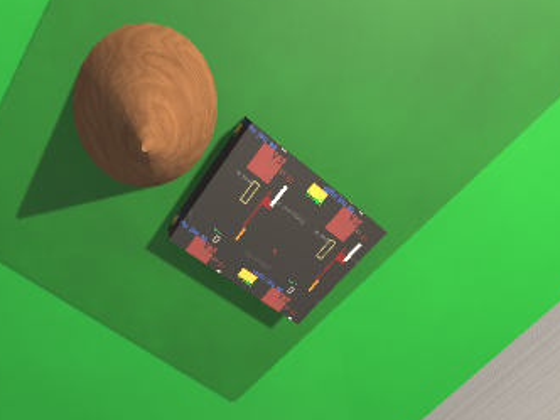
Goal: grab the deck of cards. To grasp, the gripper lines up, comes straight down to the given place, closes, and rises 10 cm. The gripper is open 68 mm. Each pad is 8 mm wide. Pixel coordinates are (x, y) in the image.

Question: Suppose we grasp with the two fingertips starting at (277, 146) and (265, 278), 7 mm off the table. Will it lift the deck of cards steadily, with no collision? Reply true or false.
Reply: false
